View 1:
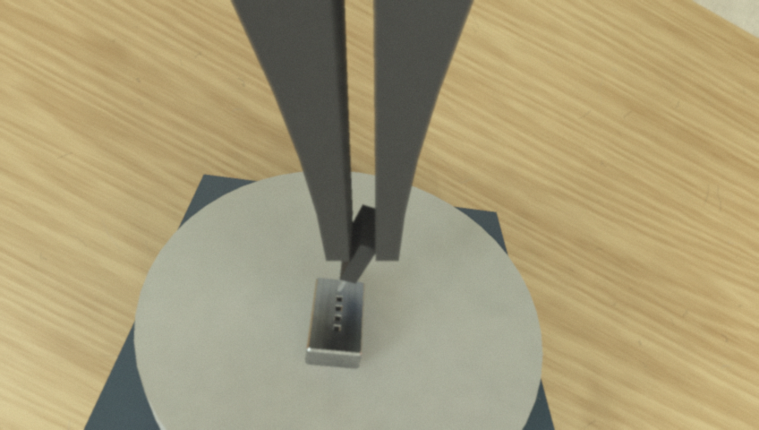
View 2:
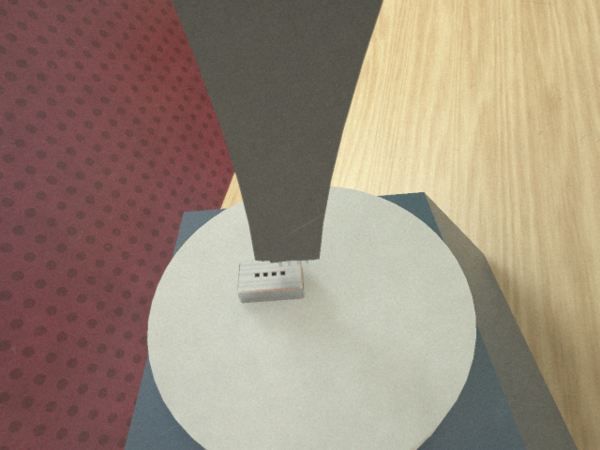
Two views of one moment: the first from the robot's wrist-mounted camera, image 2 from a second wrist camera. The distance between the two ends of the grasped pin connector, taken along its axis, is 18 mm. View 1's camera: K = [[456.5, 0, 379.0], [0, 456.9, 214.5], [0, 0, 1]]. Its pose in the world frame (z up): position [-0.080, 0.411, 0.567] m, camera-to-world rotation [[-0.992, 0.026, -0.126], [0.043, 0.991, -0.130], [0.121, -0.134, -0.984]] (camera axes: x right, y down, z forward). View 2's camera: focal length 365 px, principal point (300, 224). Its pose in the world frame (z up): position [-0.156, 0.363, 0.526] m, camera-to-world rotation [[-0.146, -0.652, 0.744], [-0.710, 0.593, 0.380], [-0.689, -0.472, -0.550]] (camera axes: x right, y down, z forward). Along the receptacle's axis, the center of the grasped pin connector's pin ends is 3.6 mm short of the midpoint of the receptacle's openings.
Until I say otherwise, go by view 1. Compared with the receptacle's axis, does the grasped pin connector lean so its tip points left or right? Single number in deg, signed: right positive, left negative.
-13
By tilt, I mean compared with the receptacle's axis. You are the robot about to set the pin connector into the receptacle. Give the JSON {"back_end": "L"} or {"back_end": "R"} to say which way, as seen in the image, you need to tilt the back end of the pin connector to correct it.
{"back_end": "L"}
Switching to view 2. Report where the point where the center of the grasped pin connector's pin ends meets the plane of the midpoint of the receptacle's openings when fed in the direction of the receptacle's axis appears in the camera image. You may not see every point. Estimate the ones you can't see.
(295, 270)
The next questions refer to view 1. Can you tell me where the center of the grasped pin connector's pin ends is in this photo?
(340, 275)
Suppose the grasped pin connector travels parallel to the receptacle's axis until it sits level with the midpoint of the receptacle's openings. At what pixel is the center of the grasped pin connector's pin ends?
(338, 285)
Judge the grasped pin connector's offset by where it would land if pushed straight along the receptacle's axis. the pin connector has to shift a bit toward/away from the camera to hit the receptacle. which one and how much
toward, 7.5 mm
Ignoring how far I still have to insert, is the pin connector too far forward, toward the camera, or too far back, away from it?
It's too far back.
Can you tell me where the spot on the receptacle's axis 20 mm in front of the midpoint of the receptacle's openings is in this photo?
(348, 251)
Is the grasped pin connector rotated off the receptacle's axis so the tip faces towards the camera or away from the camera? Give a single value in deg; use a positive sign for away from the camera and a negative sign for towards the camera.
4
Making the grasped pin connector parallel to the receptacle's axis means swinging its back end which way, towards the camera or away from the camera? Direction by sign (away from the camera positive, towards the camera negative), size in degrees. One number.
4
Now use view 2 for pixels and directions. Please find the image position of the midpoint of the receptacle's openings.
(269, 273)
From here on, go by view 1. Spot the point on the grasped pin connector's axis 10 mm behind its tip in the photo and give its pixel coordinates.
(355, 250)
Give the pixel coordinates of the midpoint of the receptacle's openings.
(338, 313)
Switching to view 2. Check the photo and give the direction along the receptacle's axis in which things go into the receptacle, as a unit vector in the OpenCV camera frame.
[0.08, 0.67, 0.73]
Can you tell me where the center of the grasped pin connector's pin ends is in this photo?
(294, 263)
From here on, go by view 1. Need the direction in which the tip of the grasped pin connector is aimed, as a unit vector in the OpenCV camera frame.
[-0.37, 0.62, 0.69]
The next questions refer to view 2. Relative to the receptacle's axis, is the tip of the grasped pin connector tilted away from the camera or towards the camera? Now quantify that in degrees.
12° away
